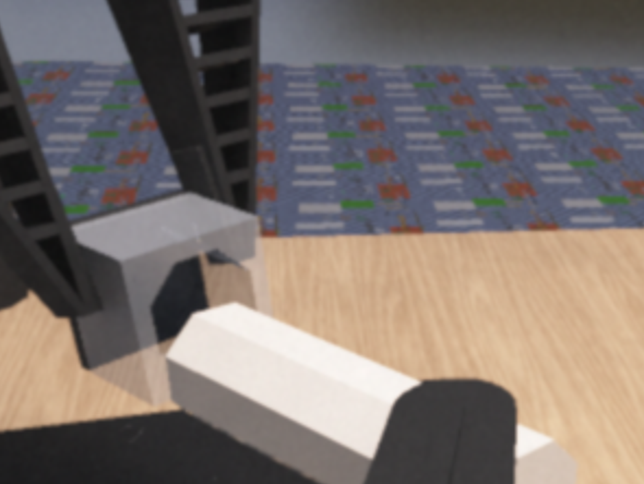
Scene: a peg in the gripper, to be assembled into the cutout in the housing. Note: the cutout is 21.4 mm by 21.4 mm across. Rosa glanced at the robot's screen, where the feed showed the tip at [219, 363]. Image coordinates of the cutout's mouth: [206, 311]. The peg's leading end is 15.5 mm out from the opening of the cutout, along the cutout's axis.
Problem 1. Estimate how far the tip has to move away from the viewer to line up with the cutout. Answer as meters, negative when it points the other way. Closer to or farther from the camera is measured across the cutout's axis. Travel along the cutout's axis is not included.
+0.0050
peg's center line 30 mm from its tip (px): [335, 418]
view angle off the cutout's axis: 38°
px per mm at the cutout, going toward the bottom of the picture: 5.4
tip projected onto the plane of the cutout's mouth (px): [167, 337]
